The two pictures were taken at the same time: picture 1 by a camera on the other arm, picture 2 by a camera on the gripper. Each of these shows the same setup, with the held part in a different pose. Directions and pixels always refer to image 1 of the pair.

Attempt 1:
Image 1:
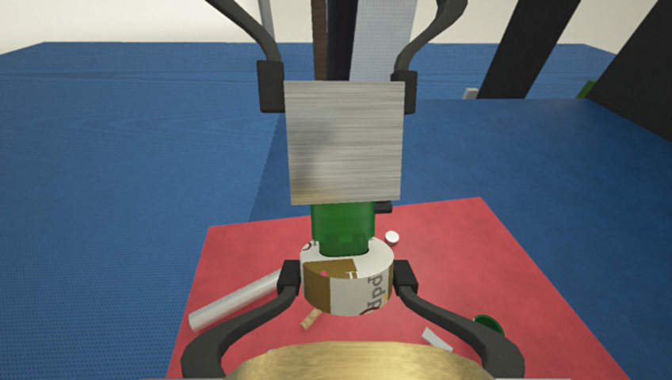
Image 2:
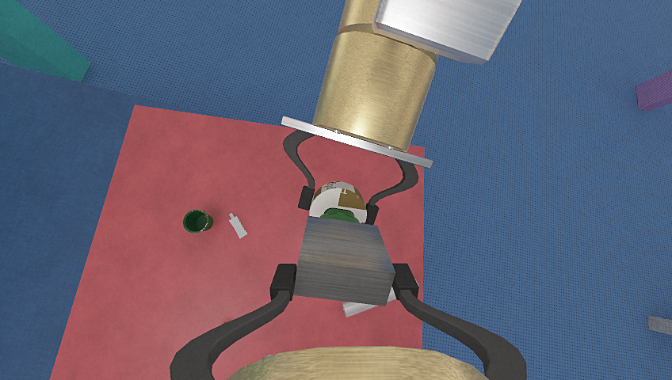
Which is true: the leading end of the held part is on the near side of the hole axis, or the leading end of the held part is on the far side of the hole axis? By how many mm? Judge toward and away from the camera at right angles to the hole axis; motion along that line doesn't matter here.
Near side, 0.1 mm
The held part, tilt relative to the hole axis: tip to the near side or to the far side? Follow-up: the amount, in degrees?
0°
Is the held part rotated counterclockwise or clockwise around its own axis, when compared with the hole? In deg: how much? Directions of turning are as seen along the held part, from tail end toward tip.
0°
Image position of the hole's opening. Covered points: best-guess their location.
(344, 249)

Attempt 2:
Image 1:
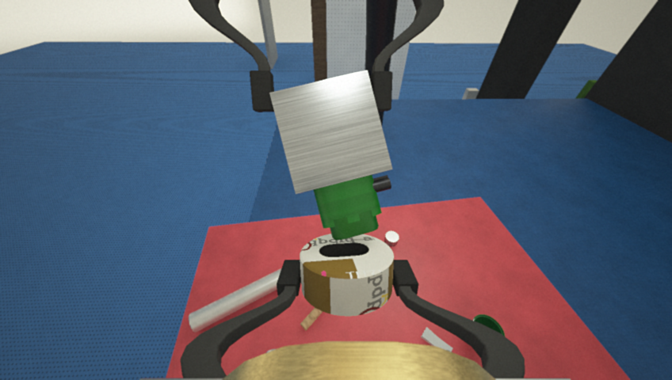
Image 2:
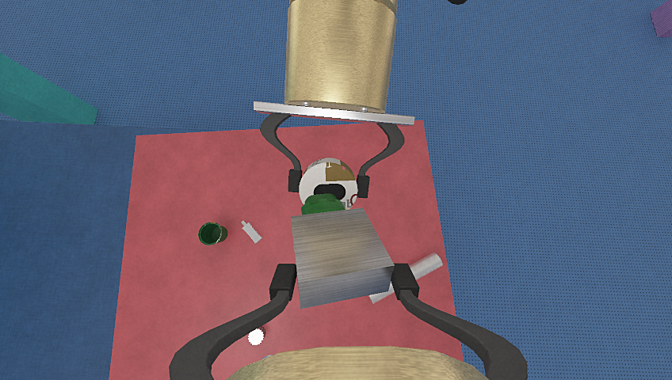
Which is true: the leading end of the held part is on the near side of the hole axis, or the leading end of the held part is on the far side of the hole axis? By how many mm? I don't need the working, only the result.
Far side, 5.0 mm
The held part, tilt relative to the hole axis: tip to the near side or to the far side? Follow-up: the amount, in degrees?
Near side, 12°
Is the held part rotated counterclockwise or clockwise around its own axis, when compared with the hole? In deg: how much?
Clockwise, 2°
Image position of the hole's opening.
(344, 249)

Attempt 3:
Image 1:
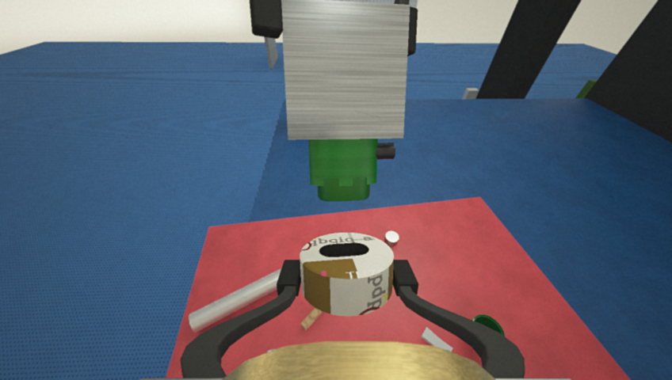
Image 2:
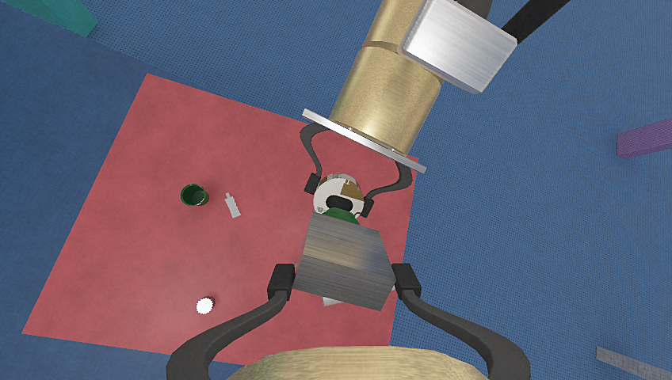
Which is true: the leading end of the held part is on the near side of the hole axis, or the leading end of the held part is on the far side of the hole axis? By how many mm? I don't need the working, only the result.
Near side, 0.1 mm
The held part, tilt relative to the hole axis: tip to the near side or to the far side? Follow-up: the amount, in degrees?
0°
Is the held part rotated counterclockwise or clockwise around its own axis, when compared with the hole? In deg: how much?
0°
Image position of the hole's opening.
(344, 249)

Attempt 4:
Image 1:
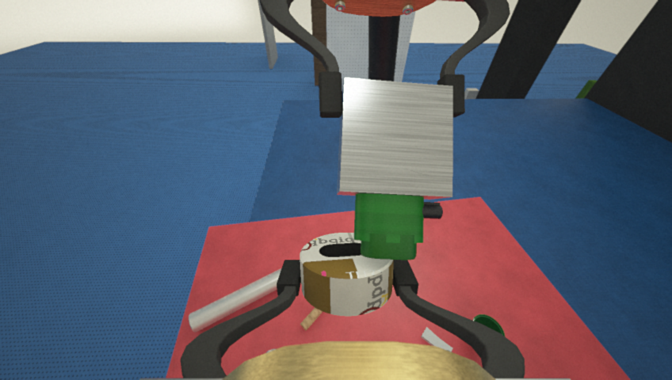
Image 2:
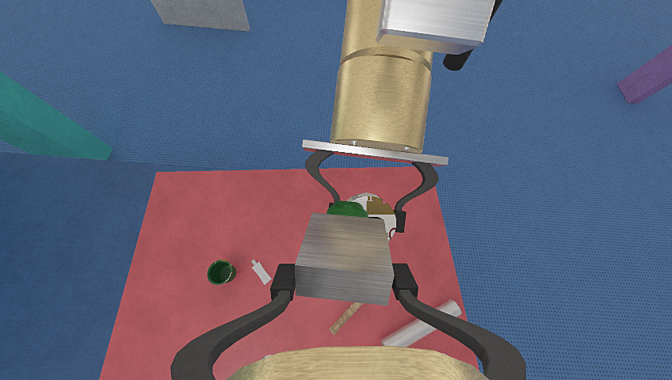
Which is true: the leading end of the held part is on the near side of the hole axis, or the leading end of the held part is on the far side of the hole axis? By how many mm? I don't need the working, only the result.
Near side, 8.6 mm
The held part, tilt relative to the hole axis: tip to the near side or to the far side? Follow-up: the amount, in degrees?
Near side, 18°
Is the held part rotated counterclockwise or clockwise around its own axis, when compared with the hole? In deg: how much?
Clockwise, 4°
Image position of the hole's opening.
(344, 249)
